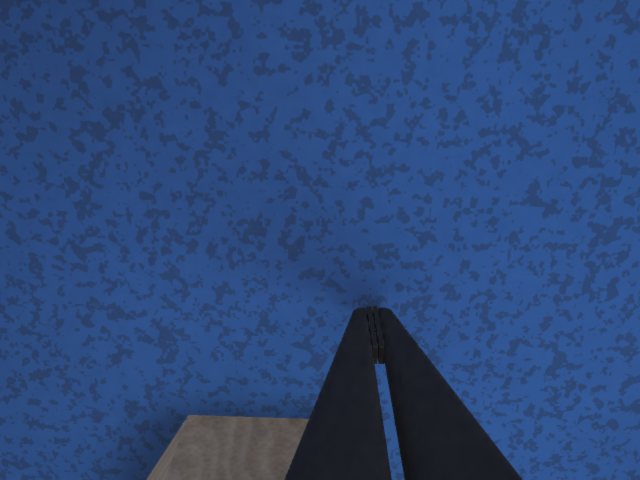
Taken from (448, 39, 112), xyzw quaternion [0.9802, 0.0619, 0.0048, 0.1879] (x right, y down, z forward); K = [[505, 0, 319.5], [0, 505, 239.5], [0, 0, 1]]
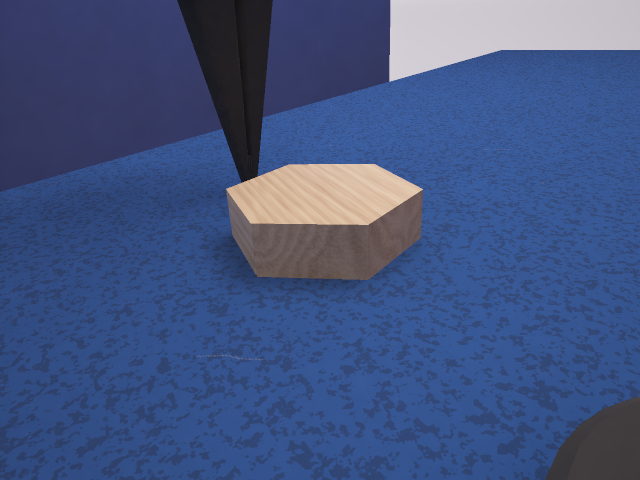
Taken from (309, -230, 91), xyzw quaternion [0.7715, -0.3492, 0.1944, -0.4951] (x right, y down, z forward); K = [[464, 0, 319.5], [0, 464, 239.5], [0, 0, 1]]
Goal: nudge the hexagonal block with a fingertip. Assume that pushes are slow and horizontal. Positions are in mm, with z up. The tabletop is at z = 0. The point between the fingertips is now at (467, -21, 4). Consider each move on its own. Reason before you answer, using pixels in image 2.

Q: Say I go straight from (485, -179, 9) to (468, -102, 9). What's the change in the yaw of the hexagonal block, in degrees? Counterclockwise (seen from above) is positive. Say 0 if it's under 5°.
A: Center of mass: (322, 213)
Path: (541, 238) to (359, 208)
Looking along the push, its line passes 18 mm right of the center of mass.
Pushing on the right turns it counterclockwise.
Answer: 16

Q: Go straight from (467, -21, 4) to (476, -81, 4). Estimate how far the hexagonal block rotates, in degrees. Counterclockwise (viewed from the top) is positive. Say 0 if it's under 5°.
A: Center of mass: (322, 213)
Path: (249, 184) to (337, 202)
Looking along the push, its line passes 30 mm left of the center of mass.
Pushing on the left turns it clockwise.
Answer: -20
